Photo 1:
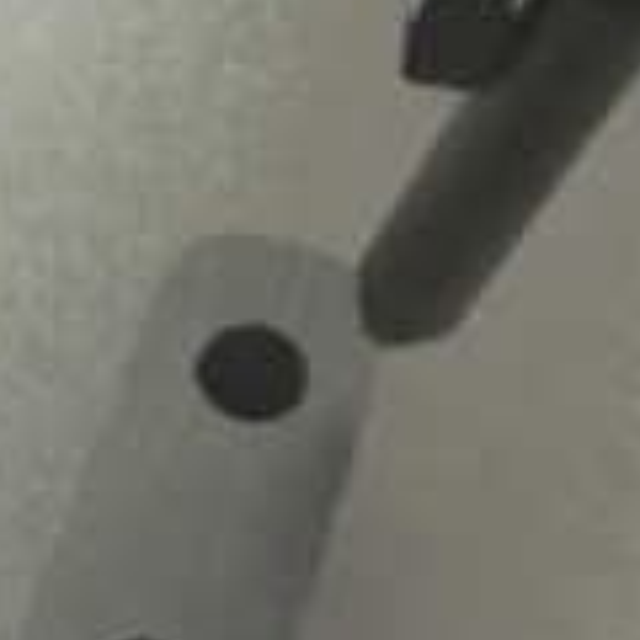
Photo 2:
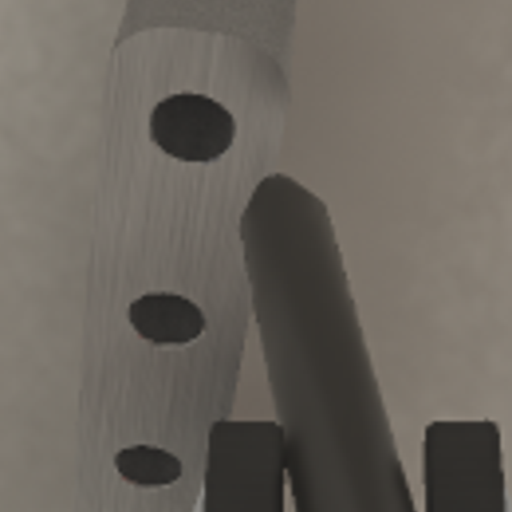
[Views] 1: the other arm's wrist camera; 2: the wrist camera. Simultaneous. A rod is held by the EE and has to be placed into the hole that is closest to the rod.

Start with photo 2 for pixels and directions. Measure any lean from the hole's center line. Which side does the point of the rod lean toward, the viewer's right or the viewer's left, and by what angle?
The viewer's left, 11°
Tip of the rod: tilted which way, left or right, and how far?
11° to the left
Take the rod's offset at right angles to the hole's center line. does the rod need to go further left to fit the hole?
yes
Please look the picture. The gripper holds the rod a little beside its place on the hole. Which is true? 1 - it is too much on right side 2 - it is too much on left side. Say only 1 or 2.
1
